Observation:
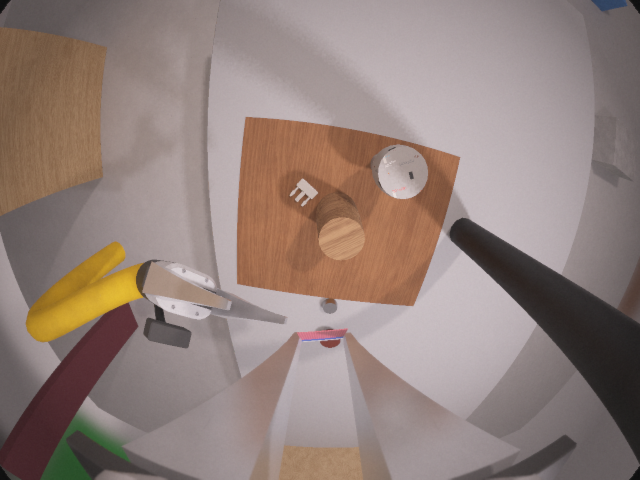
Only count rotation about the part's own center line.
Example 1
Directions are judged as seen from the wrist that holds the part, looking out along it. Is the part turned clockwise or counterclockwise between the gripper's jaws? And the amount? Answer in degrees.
counterclockwise, 5°
